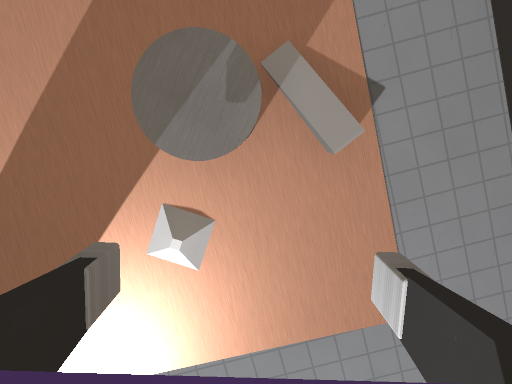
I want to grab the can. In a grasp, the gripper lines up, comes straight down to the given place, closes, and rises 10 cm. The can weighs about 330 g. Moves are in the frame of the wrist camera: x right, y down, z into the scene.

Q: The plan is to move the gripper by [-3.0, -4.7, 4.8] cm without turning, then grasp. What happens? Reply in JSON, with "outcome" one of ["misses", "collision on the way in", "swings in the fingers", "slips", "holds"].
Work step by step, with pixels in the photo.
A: Open fingertips: [94, 155] and [282, 162]
Their height above the table: 12.9 cm
Way in: clear.
Between the pads: nothing. They close 0.7 cm short of it.
Answer: {"outcome": "misses"}

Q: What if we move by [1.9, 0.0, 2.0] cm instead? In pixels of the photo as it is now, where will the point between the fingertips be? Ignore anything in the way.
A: [292, 262]

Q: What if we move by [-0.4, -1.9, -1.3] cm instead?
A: [233, 225]

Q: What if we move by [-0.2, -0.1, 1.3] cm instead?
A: [242, 263]

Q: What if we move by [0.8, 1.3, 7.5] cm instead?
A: [264, 267]
